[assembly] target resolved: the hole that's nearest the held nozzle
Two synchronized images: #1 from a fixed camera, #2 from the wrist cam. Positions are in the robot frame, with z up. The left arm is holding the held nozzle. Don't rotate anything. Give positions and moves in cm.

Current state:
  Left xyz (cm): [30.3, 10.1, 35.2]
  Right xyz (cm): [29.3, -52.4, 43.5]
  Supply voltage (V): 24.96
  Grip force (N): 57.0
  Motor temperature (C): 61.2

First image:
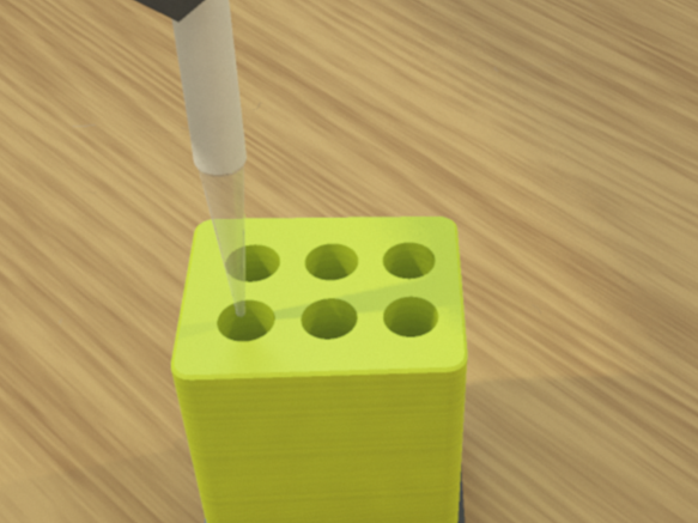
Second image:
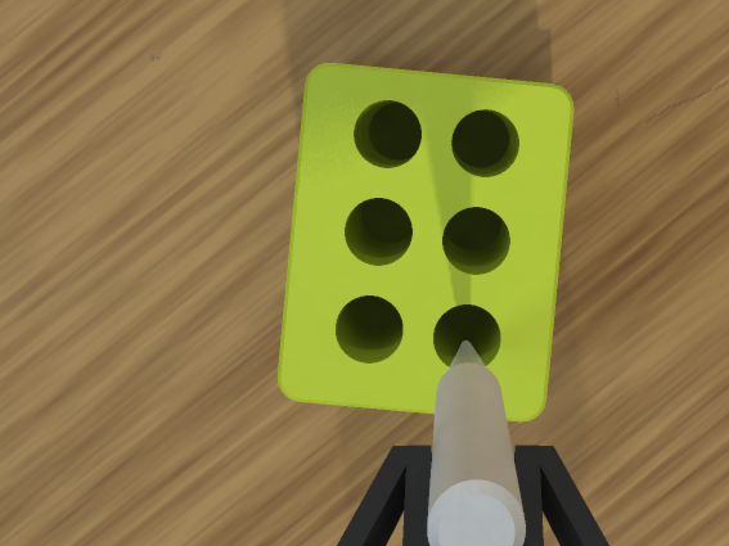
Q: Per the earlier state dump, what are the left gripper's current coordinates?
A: [30.3, 10.1, 35.2]
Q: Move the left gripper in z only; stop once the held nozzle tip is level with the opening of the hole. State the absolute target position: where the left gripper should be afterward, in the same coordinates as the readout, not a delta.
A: [30.3, 10.1, 35.0]
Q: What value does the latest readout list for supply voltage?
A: 24.96 V
